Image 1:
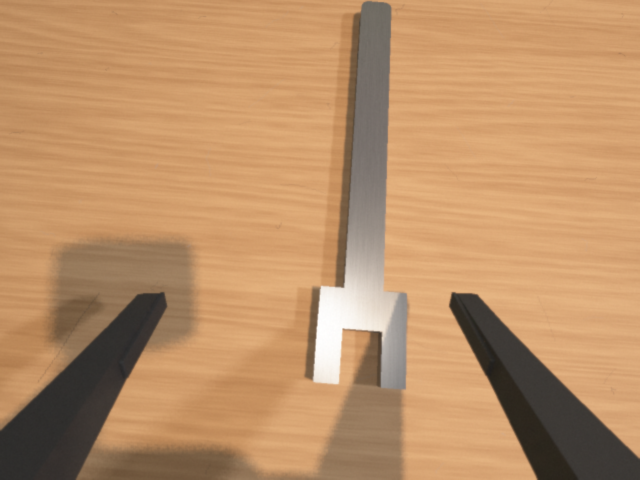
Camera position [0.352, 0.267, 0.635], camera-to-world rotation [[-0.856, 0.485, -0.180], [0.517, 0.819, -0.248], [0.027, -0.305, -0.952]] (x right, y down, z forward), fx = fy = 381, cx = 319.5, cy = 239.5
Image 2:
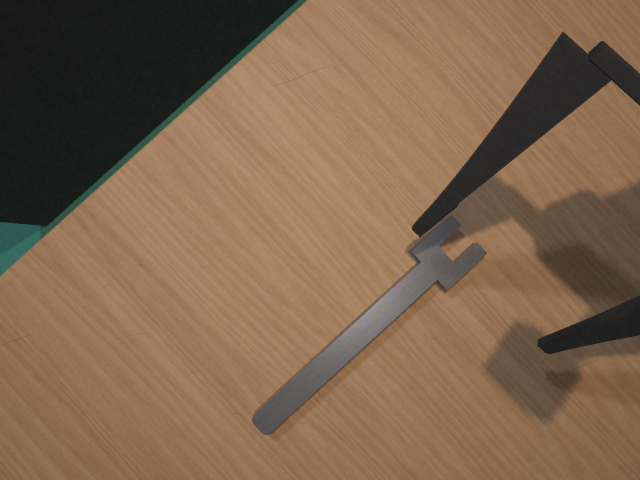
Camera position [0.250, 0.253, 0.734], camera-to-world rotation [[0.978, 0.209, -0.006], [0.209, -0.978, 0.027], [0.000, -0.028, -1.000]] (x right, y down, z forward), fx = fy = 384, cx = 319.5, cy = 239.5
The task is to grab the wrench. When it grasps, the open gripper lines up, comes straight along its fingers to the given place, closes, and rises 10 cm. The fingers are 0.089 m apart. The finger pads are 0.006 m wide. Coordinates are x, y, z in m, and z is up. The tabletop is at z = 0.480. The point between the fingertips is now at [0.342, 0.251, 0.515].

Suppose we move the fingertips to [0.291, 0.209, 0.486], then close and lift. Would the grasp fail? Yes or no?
No

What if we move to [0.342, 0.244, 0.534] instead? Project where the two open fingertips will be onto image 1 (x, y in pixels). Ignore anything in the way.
[132, 264] and [461, 265]
